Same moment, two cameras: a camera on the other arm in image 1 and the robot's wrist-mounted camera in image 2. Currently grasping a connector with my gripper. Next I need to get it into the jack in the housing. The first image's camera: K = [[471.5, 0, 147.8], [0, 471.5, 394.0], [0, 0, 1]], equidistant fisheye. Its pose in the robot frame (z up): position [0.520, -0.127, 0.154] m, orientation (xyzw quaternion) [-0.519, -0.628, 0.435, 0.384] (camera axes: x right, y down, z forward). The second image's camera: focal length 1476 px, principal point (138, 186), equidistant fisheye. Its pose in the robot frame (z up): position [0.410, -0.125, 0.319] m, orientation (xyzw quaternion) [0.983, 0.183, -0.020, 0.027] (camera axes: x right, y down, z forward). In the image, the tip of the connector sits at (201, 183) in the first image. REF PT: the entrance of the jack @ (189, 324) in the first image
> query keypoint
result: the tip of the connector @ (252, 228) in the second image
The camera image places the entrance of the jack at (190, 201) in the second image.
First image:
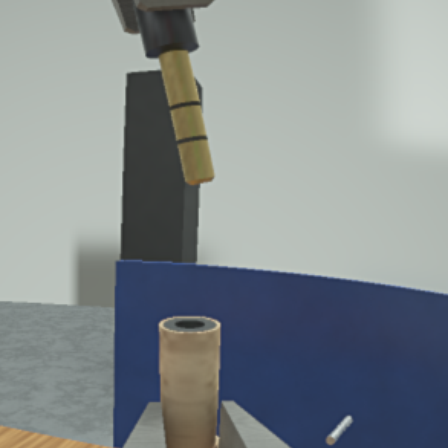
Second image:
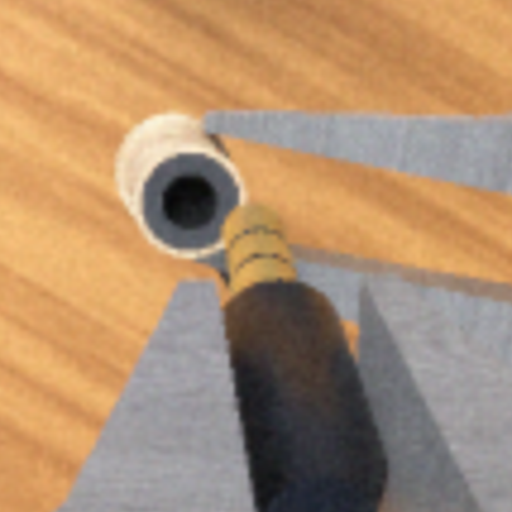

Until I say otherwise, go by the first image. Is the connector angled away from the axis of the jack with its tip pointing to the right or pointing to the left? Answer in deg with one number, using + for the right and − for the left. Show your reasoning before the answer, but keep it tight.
Tip at (201, 183)
30 mm back along its center line: (172, 50)
If it were straight, that would be at (198, 48)
The difference has a component of 25.7 px to the left
At about 4.84 px/mm, that's 25.7 / 4.84 = 5.3 mm
Its back end leans asin(5.3 / 30) = 10° that way, so its tip points to the right
Answer: 10

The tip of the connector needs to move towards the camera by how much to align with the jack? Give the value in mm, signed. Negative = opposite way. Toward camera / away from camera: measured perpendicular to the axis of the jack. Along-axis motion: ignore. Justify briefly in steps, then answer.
Tip at (201, 183), jack at (189, 324)
Gap along the axis ≈ 32.3 mm
Pushed straight in, it lands at (201, 328)
Its miss has a component of 4.3 px nearer to the camera
Scale that way ≈ 1.25 px/mm
Offset = 4.3 / 1.25 = 3.4 mm
Answer: -3.4
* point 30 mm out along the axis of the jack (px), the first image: (189, 194)
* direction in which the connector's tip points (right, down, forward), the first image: [0.20, 0.89, 0.41]
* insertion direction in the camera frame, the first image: [0.03, 0.91, 0.42]
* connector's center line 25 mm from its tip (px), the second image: (272, 319)
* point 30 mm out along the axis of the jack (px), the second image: (211, 239)
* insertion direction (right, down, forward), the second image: [-0.04, -0.12, 0.99]
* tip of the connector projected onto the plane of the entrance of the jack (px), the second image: (222, 190)

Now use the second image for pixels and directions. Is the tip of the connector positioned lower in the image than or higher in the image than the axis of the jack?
higher

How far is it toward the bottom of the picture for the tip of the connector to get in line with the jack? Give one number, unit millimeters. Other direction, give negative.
1.5

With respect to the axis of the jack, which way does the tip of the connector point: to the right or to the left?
right

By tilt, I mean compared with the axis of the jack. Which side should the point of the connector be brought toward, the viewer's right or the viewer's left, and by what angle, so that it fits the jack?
The viewer's left, 2°

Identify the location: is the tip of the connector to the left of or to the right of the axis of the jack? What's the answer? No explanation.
right

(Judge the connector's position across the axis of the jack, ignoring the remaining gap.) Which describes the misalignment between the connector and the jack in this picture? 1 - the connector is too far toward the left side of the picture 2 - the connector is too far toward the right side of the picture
2
